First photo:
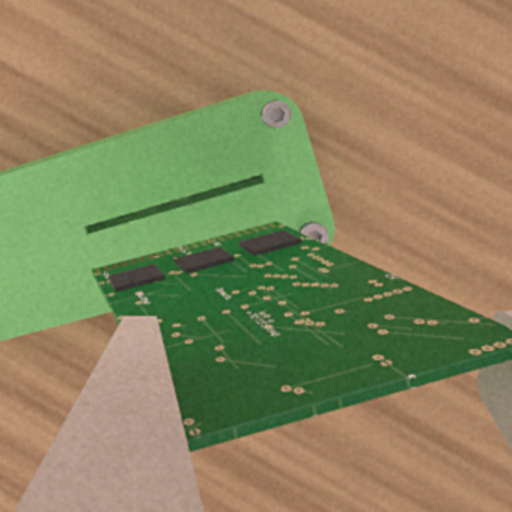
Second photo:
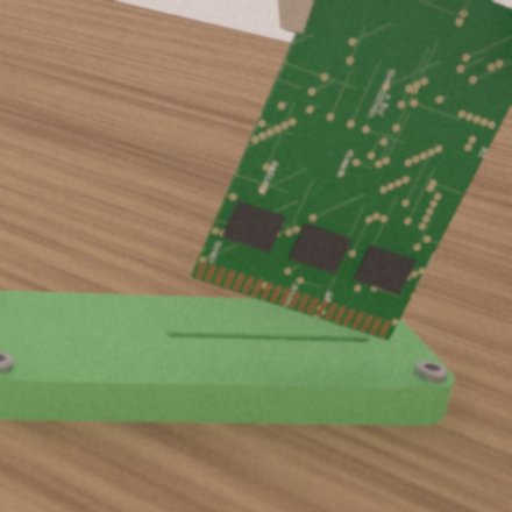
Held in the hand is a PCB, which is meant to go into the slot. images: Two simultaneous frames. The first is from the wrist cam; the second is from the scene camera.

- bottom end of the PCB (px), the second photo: (290, 308)
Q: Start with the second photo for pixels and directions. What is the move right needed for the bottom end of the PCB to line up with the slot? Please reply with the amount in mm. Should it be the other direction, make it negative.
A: -3.0
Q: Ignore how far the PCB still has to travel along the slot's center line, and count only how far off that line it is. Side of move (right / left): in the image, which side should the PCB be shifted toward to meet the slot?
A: Left
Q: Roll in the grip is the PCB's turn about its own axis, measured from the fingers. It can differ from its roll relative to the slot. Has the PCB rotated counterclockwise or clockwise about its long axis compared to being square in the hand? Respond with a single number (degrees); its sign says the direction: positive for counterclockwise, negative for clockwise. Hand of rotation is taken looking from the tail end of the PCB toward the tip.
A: 11
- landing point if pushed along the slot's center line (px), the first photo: (182, 234)
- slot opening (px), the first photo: (172, 205)
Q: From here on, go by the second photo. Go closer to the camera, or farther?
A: Farther.
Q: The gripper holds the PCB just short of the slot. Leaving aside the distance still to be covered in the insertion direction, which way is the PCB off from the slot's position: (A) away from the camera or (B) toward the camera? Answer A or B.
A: B
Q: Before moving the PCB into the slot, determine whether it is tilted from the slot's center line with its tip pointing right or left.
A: left
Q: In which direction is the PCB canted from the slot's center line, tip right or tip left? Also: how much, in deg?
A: 13° left
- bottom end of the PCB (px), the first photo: (185, 248)
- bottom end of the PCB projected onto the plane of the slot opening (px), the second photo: (281, 353)
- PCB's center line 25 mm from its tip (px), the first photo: (228, 283)
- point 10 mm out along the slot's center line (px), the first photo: (174, 217)
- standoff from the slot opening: 9.9 mm
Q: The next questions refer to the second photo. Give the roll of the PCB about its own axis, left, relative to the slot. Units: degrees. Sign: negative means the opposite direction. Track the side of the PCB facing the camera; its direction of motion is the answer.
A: 6
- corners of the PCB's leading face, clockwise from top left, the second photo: (191, 275), (385, 337), (387, 340), (192, 278)
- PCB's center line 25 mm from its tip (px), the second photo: (345, 194)
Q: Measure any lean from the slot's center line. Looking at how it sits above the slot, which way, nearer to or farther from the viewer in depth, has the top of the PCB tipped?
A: Away from the viewer
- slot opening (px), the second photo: (269, 336)
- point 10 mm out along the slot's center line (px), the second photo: (278, 292)
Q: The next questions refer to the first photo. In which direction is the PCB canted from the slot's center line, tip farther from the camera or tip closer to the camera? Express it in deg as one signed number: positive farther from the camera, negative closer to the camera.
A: 1
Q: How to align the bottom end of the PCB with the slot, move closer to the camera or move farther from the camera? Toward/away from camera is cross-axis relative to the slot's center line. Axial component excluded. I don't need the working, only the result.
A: closer
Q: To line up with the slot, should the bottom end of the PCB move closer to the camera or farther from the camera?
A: closer
